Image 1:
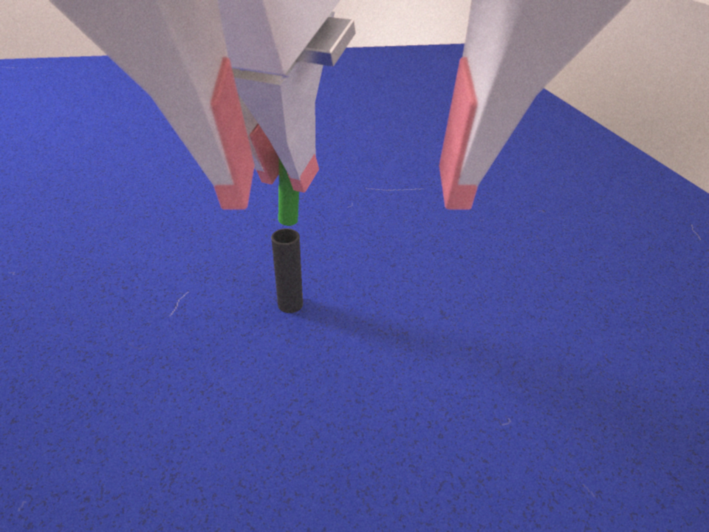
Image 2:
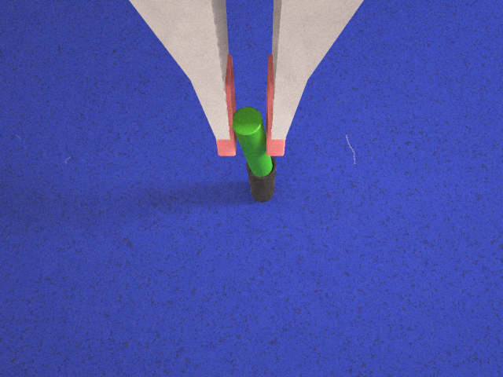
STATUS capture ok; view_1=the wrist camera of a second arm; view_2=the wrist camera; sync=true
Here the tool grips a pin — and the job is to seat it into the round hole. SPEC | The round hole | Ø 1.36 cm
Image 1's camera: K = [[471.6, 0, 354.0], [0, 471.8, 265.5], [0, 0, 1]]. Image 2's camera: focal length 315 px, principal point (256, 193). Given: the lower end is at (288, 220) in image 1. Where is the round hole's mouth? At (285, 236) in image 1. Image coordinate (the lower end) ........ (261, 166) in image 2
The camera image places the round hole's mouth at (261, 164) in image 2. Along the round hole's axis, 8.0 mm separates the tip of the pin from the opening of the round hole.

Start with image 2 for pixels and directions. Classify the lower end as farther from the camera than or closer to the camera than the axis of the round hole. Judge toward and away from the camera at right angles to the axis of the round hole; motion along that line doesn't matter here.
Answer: Closer

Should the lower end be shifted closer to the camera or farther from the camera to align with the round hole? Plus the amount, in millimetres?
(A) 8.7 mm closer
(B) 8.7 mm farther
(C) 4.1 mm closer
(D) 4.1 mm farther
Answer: D

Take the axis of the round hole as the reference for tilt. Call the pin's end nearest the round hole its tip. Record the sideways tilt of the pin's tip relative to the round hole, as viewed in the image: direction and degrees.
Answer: Right, 5°

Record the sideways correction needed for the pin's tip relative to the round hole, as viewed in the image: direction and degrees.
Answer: Left, 5°

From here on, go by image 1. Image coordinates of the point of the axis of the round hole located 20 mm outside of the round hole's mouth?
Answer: (283, 205)

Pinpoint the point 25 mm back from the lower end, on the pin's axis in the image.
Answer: (289, 182)

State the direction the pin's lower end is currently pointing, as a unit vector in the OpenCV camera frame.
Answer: [-0.12, 0.74, 0.66]

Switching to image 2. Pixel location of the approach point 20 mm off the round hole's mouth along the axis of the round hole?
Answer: (260, 149)

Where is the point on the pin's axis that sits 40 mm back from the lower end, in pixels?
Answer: (250, 131)

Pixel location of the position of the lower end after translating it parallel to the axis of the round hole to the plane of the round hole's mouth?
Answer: (261, 171)

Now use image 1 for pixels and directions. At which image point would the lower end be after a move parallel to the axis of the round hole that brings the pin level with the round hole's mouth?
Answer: (288, 232)
